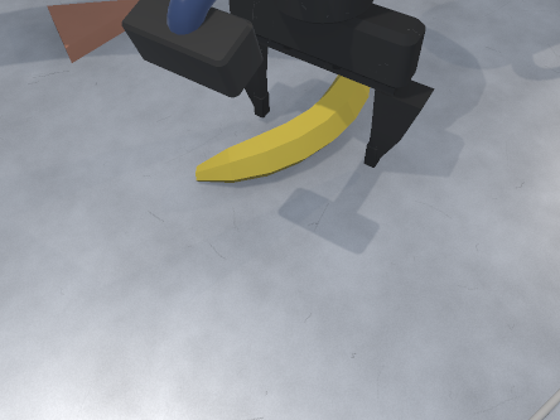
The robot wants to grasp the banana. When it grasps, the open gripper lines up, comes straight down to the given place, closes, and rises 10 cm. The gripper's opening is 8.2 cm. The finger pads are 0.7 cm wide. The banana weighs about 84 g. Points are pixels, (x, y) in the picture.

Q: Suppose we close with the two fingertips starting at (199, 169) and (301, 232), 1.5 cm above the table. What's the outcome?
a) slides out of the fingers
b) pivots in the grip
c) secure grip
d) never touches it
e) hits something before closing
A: d
